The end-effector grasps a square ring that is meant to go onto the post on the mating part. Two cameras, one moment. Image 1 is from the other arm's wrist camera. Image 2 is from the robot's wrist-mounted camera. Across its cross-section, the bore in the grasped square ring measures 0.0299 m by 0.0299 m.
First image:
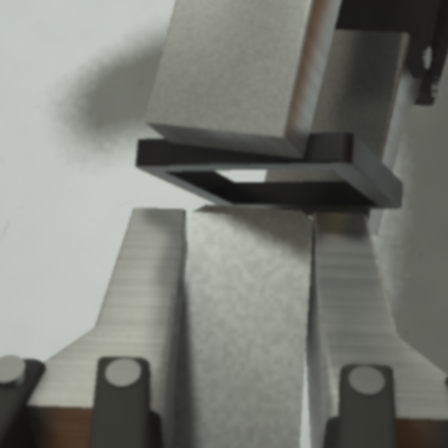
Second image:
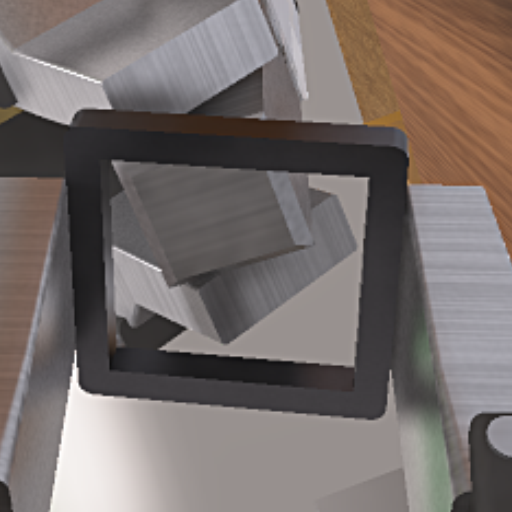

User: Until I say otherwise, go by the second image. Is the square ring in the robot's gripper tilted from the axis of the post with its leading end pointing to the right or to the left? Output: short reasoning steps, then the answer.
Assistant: Leading end at [235, 257]
10 mm back along its center line: [226, 307]
If it were straight, that would be at [234, 305]
The difference has a component of 8.7 px to the left
At about 8.93 px/mm, that's 8.7 / 8.93 = 1.0 mm
Its back end leans asin(1.0 / 10) = 6° that way, so its leading end points to the right
So: Right
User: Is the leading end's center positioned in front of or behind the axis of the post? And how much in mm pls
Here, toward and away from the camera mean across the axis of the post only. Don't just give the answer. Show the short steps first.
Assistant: The second image: leading end at [235, 257], post at [213, 211]
The first image: leading end at [275, 189], post at [254, 220]
Let g be the gap along the axis, d the offset away from the second image's camera, and s the offset to the right in the second image
s ≈ 2.8 mm
In the second image it looks 5.3 mm out along the axis: 0.5 g + 0.87 d - 0.02 s = 5.3
In the first image it looks 5.8 mm out along the axis: 0.97 g + 0.1 d - 0.24 s = 5.8
Solving: g = 6.4 mm, d = 2.5 mm
So: Behind, 2.5 mm
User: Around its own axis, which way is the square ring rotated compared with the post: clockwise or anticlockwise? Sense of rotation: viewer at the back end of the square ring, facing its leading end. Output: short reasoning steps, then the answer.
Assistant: Across its leading end, its midline runs from [79, 245] to [396, 269]
Matched to the post, that would run from [91, 291] to [390, 220]
So it's rolled about 21° clockwise
So: Clockwise
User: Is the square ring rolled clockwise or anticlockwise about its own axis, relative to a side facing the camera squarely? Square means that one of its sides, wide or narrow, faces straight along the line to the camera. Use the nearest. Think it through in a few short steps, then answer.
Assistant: Across its leading end, its midline runs from [79, 245] to [396, 269]
Square to the camera, that would run from [80, 226] to [393, 287]
So it's rolled about 8° anticlockwise
So: Anticlockwise
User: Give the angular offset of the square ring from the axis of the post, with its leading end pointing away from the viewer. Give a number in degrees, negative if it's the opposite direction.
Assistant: -2
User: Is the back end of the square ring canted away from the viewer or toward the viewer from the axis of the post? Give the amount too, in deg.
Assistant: Away, 2 deg
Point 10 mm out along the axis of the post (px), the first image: [258, 166]
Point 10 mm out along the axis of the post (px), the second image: [211, 254]
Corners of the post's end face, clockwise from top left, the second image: [130, 176], [253, 138], [295, 245], [176, 280]
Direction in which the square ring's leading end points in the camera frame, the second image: [0.14, -0.46, 0.88]
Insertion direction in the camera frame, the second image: [0.04, -0.42, 0.90]
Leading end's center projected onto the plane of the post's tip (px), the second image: [235, 229]
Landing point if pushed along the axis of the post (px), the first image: [273, 223]
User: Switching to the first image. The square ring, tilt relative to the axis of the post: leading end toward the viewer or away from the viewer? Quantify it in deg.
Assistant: Away, 6 deg
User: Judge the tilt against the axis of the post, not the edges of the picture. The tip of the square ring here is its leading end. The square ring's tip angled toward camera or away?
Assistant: away
